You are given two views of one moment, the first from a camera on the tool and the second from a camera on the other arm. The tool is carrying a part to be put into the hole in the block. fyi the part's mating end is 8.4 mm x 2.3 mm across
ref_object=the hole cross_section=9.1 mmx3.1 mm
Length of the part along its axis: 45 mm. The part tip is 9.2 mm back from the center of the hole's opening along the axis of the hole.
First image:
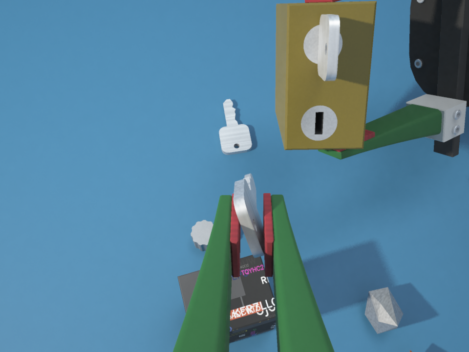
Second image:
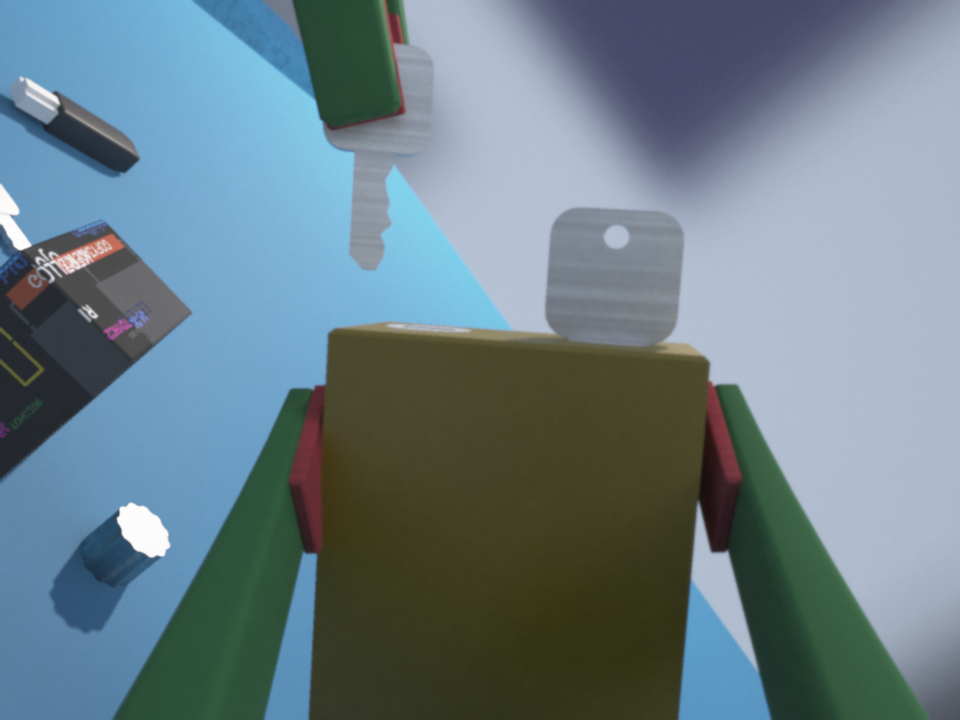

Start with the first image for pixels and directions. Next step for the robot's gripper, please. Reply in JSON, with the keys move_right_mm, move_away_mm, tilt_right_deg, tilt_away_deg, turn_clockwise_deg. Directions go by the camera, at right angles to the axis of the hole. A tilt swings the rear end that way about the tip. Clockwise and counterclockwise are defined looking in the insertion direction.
{"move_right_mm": 31.5, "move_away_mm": -12.1, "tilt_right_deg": 0, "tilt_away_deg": 0, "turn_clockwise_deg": 18}
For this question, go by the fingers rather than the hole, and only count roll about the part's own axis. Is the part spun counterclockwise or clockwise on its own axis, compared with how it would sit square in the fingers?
Counterclockwise
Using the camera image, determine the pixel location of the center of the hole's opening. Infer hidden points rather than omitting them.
(319, 123)
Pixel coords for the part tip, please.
(249, 177)
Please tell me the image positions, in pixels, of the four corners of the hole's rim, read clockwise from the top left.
(315, 112), (323, 111), (322, 134), (314, 134)
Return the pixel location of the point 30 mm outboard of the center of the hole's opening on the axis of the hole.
(332, 146)
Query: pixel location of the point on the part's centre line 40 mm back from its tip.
(249, 226)
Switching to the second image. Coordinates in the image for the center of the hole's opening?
(428, 328)
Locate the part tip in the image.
(369, 270)
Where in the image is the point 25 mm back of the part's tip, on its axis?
(375, 144)
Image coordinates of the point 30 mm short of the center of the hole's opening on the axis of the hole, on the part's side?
(439, 147)
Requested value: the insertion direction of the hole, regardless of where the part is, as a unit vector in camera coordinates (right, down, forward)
[-0.07, 0.99, 0.09]
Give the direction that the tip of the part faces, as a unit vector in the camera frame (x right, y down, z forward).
[-0.07, 0.99, 0.09]
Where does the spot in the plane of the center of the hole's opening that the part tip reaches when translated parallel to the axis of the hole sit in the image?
(366, 315)
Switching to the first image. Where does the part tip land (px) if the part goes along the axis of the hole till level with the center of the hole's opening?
(249, 169)
